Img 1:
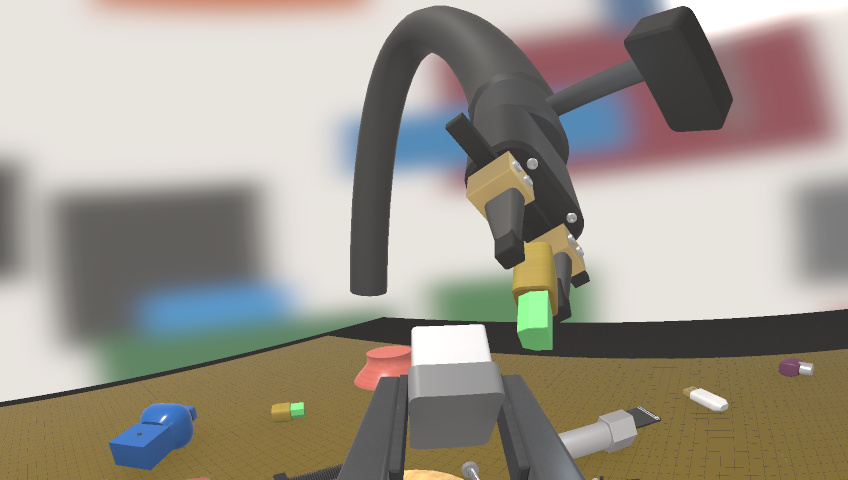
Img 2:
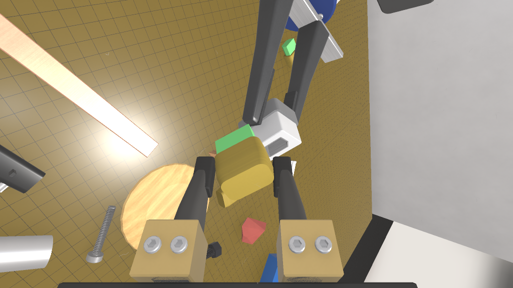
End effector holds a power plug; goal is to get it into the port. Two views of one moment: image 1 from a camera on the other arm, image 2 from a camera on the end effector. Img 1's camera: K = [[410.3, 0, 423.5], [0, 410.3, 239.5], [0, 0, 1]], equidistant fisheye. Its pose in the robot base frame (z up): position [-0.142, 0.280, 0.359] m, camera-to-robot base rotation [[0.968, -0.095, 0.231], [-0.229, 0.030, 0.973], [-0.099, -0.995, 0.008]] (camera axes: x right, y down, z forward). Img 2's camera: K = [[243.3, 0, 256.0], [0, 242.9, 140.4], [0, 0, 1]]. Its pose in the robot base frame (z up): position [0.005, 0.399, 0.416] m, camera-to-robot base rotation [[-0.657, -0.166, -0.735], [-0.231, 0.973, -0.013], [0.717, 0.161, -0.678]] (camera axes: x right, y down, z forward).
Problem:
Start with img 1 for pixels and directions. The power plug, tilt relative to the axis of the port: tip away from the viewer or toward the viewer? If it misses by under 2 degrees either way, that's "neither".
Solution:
away
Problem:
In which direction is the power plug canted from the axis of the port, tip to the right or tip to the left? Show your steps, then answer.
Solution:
Tip at [534, 340]
30 mm back along its center line: [536, 264]
If it were straight, that would be at [515, 278]
The difference has a component of 21.5 px to the right
At about 2.63 px/mm, that's 21.5 / 2.63 = 8.2 mm
Its rear end leans asin(8.2 / 30) = 16° that way, so its tip points to the left
Answer: left
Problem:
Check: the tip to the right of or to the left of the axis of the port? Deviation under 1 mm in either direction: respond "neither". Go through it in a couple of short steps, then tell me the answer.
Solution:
Tip at [534, 340], port at [445, 355]
Gap along the axis ≈ 5.2 mm
Pushed straight in, it lands at [538, 352]
Its miss has a component of 92.0 px to the right
Scale that way ≈ 3.18 px/mm
Offset = 92.0 / 3.18 = 28.9 mm
Answer: right
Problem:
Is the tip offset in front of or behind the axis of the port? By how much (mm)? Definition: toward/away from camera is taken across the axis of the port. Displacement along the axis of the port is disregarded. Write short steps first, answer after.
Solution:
Img 1: tip at [534, 340], port at [445, 355]
Img 2: tip at [236, 139], port at [273, 148]
Let g be the gap along the axis, d the offset away from img 1's camera, and s the offset to the right in img 1
s ≈ 28.9 mm
In img 1 it looks 1.1 mm out along the axis: 0.81 g - 0.58 d + 0.08 s = 1.1
In img 2 it looks -17.4 mm across the axis (right is positive): -0.96 d - 0.29 s = -17.4
Solving: g = 5.2 mm, d = 9.4 mm
Answer: behind, 9.4 mm
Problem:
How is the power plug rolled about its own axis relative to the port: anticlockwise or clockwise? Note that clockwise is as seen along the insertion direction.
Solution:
clockwise
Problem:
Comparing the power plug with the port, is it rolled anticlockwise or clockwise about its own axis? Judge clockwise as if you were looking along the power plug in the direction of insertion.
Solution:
clockwise
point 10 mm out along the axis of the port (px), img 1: [442, 331]
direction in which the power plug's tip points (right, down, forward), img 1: [-0.16, 0.80, -0.57]
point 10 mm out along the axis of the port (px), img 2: [276, 162]
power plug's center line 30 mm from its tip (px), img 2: [246, 178]
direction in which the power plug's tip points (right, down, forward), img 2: [-0.21, -0.55, 0.81]
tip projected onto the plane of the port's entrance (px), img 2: [235, 131]
